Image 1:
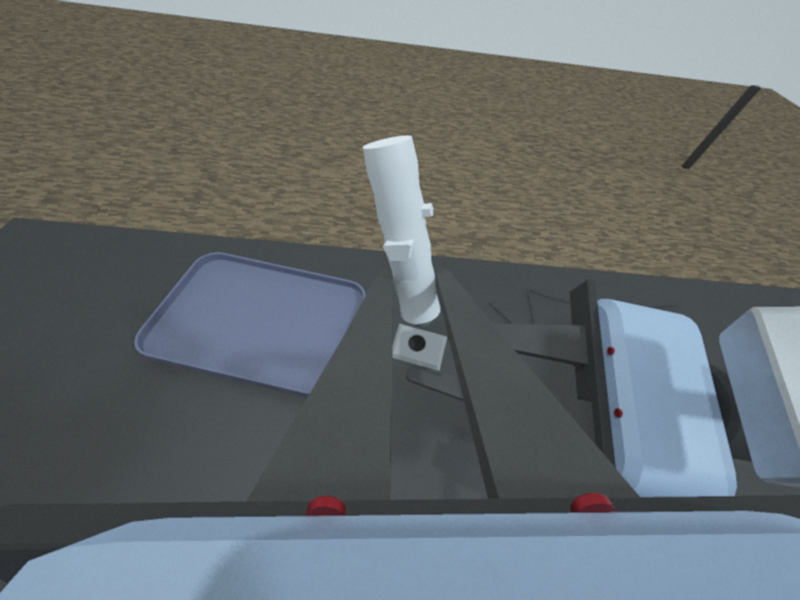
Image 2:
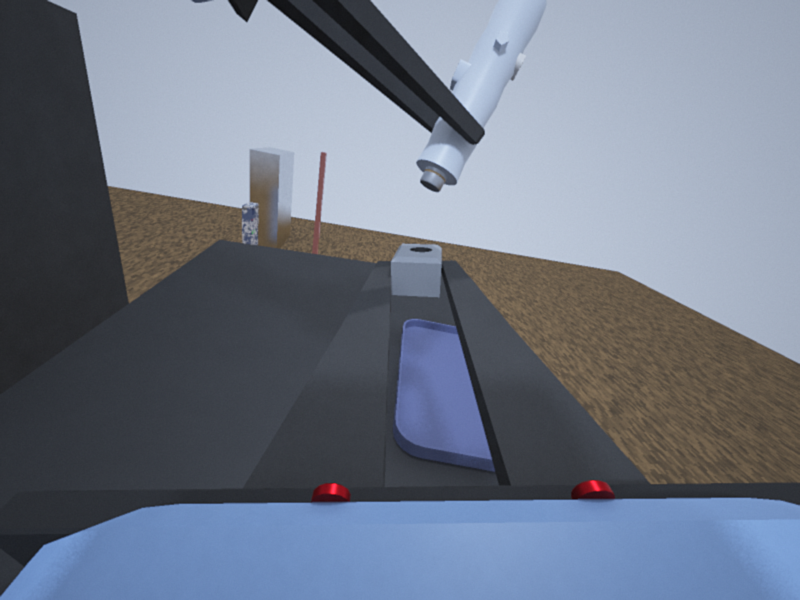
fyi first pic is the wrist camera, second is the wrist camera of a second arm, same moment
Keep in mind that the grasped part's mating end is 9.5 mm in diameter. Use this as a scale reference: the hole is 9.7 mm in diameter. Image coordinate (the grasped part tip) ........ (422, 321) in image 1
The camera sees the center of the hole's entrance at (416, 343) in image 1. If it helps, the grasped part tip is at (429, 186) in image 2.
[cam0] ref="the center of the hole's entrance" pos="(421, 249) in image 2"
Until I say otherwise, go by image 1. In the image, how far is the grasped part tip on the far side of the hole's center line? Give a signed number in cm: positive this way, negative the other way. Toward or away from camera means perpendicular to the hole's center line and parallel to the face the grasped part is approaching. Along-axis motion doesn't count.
0.26

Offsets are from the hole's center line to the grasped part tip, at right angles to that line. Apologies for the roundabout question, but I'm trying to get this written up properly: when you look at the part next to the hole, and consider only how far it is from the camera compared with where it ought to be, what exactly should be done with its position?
Move it closer to the camera

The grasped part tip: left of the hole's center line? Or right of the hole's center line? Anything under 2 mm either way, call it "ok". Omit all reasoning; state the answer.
ok

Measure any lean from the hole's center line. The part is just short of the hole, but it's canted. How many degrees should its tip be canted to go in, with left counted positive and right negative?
+17°

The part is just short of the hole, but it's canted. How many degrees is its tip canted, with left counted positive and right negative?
-17°

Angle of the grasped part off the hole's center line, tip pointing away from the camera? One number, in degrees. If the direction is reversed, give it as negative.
-28

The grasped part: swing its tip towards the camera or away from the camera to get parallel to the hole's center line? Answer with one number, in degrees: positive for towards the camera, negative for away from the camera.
-28

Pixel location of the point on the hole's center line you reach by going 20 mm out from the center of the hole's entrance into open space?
(419, 330)

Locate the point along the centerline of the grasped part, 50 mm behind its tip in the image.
(403, 223)

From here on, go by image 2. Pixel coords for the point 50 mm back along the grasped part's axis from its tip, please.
(488, 71)

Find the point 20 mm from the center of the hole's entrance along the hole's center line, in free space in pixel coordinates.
(422, 202)

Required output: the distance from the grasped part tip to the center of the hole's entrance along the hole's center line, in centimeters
2.62 cm

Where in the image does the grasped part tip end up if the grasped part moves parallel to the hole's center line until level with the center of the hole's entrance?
(427, 250)

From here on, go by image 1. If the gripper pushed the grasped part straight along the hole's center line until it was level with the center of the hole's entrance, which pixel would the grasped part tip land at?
(419, 338)

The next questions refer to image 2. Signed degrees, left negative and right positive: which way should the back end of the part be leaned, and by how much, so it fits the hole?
-26°

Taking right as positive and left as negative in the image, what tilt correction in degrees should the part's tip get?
26°
